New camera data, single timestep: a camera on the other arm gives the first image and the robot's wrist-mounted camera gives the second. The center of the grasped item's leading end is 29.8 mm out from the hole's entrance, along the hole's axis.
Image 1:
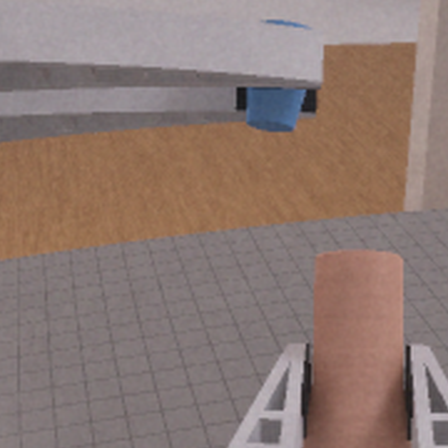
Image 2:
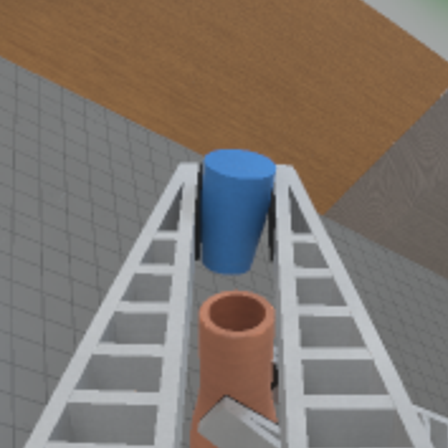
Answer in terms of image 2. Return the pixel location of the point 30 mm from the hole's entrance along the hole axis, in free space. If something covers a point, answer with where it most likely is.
[239, 211]
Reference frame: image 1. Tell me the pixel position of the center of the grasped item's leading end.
[270, 126]
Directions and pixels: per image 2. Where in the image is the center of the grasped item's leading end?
[226, 262]
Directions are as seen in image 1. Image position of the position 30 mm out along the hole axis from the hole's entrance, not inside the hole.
[361, 125]
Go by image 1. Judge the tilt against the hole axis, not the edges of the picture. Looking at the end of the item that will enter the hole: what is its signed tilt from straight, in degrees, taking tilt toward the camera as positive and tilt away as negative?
-6°
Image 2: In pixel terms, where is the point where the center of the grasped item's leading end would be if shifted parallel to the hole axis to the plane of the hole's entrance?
[225, 366]
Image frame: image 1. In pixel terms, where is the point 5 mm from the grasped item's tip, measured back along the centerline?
[273, 105]
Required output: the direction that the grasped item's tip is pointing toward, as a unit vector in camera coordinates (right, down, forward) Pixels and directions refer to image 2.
[-0.13, 0.88, 0.46]
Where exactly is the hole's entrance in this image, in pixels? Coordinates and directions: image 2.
[237, 312]
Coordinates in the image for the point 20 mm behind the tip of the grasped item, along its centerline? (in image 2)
[238, 176]
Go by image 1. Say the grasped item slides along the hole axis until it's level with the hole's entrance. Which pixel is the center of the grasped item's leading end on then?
[266, 257]
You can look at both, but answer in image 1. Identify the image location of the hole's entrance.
[359, 257]
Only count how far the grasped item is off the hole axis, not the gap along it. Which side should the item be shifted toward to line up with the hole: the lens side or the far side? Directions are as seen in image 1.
the lens side
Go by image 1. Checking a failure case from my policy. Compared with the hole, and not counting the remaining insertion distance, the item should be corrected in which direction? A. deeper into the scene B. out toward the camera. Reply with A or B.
B
